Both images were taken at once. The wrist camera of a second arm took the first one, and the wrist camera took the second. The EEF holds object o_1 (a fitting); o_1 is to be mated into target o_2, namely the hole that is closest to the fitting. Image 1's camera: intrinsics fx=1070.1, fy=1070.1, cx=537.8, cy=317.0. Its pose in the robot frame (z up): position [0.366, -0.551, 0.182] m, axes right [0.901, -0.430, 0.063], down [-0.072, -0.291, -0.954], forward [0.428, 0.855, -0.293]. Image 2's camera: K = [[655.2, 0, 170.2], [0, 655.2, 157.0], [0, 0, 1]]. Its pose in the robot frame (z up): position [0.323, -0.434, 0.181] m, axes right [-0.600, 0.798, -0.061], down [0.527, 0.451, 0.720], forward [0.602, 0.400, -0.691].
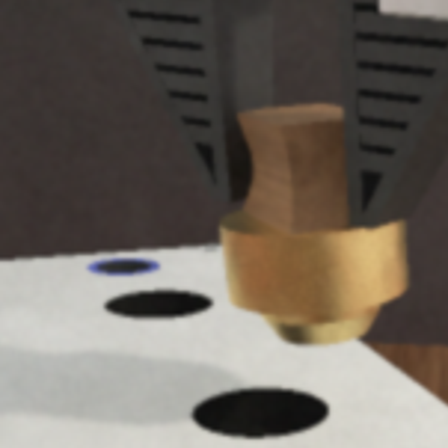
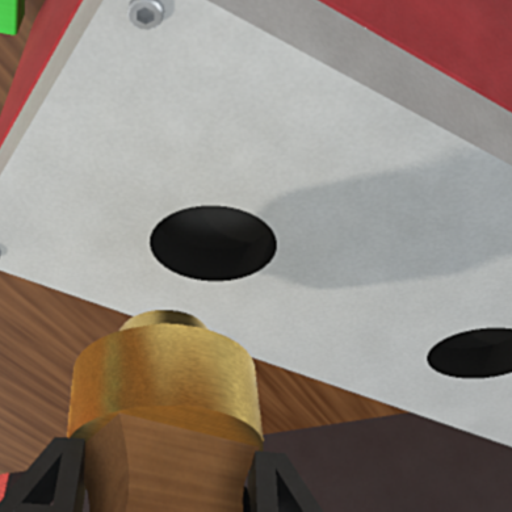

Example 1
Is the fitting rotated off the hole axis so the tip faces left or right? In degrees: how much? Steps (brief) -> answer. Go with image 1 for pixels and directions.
Tip at [323, 331]
30 mm back along its center line: [307, 163]
If it were straight, that would be at [324, 163]
The difference has a component of 16.4 px left
At about 6.03 px/mm, that's 16.4 / 6.03 = 2.7 mm
Its back end leans asin(2.7 / 30) = 5° that way, so its tip points right
Final answer: 5 degrees right
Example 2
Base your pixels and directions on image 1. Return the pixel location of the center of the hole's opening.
[261, 411]
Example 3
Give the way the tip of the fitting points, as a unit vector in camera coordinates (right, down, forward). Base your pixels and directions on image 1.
[0.03, 0.95, 0.30]
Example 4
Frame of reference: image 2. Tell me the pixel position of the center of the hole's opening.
[212, 246]
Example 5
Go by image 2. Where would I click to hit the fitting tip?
[163, 334]
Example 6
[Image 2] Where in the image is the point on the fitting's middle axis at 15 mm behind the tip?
[164, 414]
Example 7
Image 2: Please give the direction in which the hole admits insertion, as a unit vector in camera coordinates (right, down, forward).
[0.06, -0.72, 0.69]
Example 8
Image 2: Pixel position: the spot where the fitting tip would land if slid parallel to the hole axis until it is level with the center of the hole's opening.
[169, 265]
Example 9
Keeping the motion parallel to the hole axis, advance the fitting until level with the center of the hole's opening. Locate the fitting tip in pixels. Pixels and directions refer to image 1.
[323, 409]
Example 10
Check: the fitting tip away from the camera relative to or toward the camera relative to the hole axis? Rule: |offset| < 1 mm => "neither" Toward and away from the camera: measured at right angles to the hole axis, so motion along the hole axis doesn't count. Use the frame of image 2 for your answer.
Away
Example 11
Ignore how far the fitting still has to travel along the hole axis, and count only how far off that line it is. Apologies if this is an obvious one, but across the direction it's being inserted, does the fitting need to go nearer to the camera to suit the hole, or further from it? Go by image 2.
nearer
